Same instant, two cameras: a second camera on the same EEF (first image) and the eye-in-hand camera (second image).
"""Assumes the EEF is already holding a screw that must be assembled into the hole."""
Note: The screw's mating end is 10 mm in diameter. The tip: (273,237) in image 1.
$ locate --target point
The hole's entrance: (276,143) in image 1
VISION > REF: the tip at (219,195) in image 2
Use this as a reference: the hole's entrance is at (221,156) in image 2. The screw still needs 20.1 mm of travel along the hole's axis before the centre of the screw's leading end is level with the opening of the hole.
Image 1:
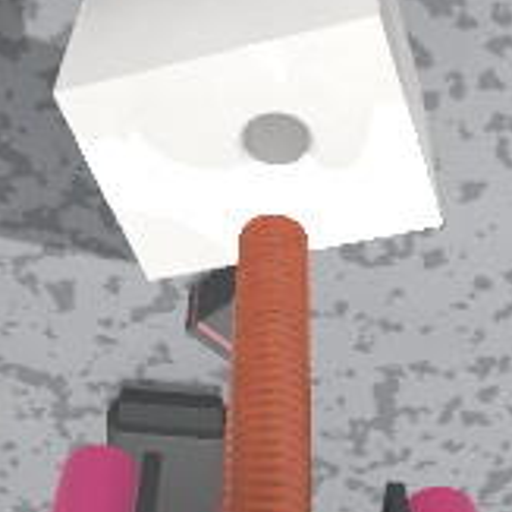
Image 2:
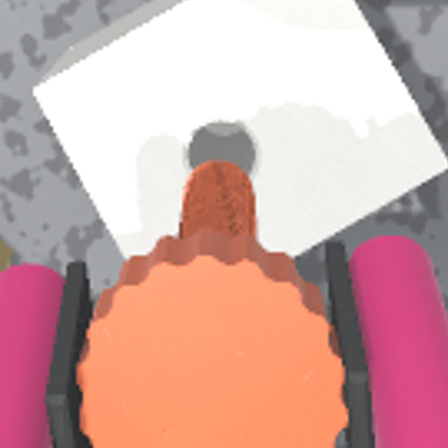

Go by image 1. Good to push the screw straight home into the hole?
Yes. It's lined up and straight, so guide it straight in.
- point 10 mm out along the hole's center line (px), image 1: (275,187)
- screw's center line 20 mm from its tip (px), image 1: (270,354)
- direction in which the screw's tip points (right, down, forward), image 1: [0.06, -0.53, 0.85]
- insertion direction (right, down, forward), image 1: [0.06, -0.54, 0.84]
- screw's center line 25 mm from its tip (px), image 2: (216,262)
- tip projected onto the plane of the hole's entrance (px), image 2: (221,156)
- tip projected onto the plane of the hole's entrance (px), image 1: (276,143)
